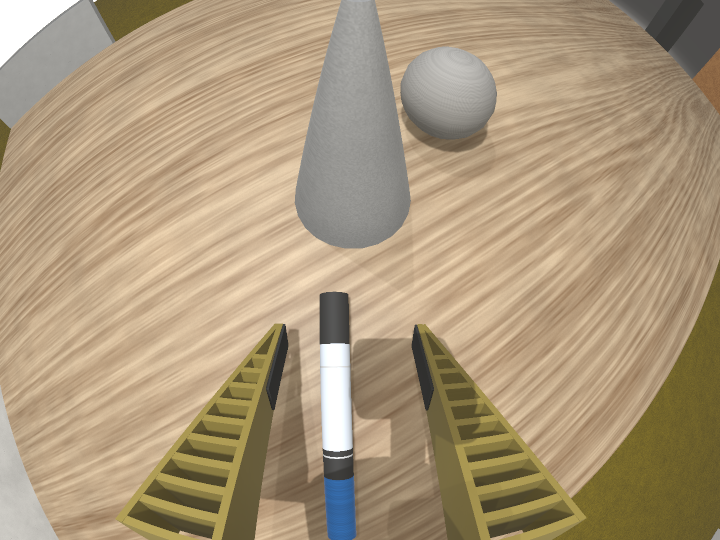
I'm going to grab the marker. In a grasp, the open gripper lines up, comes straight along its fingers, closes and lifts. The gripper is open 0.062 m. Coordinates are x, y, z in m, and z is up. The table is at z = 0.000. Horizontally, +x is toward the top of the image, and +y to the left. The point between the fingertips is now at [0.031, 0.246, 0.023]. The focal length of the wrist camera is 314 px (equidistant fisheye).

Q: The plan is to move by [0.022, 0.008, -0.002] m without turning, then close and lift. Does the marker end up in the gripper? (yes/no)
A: no

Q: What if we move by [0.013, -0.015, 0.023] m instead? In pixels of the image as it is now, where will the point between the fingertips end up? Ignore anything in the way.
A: [385, 301]
